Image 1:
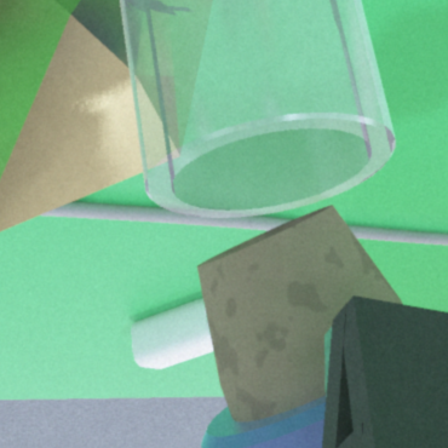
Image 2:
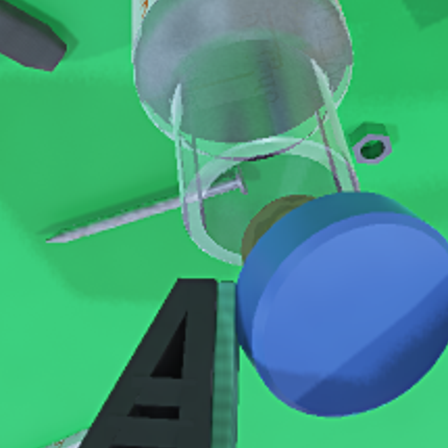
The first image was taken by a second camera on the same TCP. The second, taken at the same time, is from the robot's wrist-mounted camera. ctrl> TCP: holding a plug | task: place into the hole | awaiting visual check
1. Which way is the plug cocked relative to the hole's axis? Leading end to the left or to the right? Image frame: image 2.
left
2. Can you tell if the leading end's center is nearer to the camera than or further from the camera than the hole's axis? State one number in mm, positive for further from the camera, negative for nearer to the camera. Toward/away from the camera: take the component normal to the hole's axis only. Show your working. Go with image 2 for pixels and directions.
Image 2: leading end at [291, 244], hole at [272, 208]
Image 1: leading end at [265, 235], hole at [273, 172]
Let g be the gap along the axis, d the offset away from image 2's camera, and s the offset to the right in image 2
s ≈ 1.5 mm
In image 2 it looks 5.3 mm out along the axis: 0.71 g + 0.71 d - 0.01 s = 5.3
In image 1 it looks 5.9 mm out along the axis: 0.93 g - 0.1 d + 0.34 s = 5.9
Solving: g = 6.0 mm, d = 1.5 mm
Final answer: 1.5
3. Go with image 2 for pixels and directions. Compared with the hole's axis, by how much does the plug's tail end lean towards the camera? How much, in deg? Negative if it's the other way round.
19
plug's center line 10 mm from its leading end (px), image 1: [306, 329]
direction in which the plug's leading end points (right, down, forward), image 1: [-0.41, -0.91, 0.06]
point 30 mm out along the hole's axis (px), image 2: [310, 384]
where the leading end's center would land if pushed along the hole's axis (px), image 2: [284, 213]
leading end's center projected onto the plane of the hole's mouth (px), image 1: [255, 179]
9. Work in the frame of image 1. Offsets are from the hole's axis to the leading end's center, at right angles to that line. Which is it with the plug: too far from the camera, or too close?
Too far from the camera, 1.0 mm.
